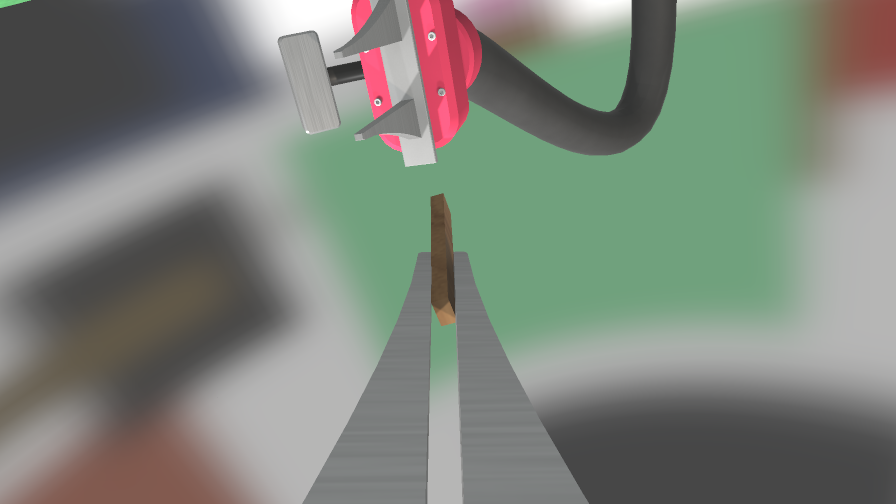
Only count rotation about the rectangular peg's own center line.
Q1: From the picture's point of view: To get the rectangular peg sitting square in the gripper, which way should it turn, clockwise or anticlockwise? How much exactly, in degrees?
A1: 17.4 deg clockwise
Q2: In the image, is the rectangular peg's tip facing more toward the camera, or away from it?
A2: Away
